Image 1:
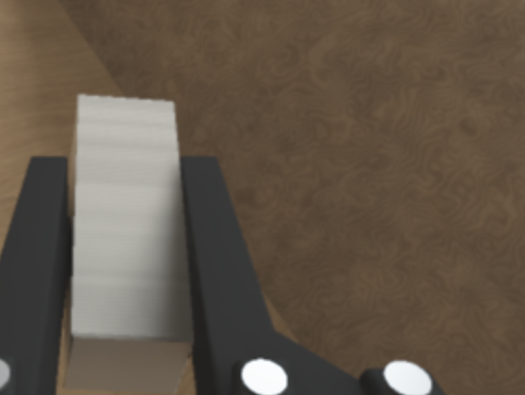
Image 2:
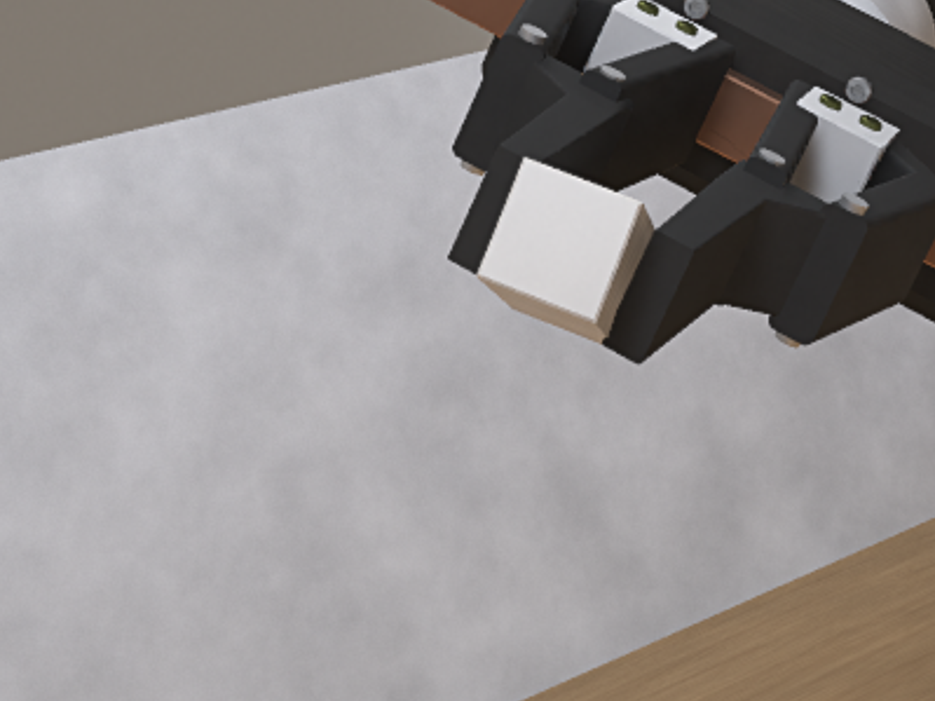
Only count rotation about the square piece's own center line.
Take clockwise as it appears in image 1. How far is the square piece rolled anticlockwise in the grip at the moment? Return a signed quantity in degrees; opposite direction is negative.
-7
